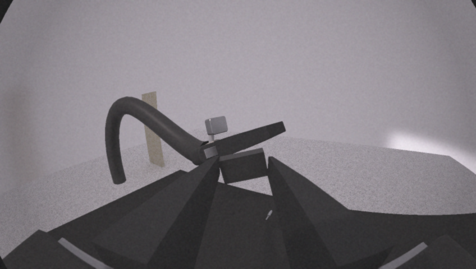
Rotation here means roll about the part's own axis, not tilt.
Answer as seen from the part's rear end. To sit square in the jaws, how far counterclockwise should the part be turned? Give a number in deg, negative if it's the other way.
-13
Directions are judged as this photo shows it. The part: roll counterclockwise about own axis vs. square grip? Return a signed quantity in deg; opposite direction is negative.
13
